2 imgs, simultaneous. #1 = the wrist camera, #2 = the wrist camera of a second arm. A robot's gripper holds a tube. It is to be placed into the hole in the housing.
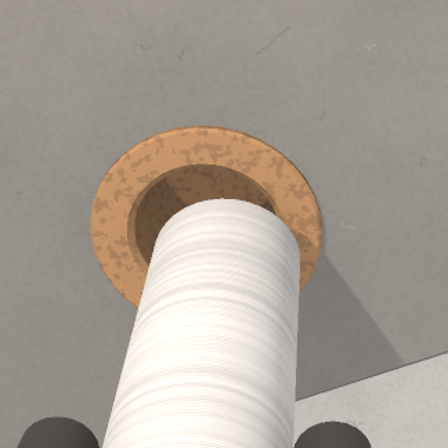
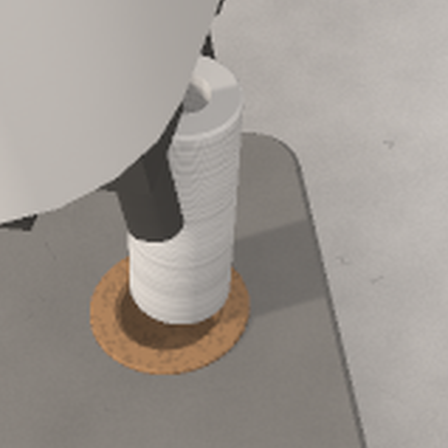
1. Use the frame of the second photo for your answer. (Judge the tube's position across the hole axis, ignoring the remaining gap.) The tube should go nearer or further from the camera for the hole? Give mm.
Nearer, 2.3 mm.
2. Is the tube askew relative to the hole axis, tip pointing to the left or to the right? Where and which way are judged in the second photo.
left
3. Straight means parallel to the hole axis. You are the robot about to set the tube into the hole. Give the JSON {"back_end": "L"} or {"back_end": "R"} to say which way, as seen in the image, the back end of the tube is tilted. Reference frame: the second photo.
{"back_end": "R"}
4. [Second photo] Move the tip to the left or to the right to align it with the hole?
left
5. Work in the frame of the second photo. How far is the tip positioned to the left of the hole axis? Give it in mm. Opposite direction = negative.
-2.7
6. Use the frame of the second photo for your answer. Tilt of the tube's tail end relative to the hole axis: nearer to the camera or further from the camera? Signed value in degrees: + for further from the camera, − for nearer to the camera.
-2.3
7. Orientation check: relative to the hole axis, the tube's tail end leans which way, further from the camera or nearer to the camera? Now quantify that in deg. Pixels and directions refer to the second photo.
2.3° nearer
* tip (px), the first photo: (227, 259)
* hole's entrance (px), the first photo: (206, 235)
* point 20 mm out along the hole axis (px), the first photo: (186, 320)
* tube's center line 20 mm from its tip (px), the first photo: (211, 365)
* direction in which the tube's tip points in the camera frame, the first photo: [0.00, -0.47, 0.88]
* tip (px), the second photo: (180, 283)
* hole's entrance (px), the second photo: (169, 305)
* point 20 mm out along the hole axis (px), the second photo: (158, 240)
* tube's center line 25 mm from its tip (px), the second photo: (181, 200)
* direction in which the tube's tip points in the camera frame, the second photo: [-0.09, 0.51, 0.85]
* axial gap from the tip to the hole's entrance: 3.5 mm
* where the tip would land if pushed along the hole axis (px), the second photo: (181, 294)
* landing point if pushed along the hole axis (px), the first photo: (229, 246)
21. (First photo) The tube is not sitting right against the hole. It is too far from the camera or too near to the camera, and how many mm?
Too far from the camera, by 1.0 mm.
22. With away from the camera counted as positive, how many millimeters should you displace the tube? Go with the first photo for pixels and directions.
-1.0 mm
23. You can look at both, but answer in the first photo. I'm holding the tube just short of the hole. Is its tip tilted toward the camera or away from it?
Toward the camera.
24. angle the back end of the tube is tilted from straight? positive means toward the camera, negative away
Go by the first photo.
-6.0°
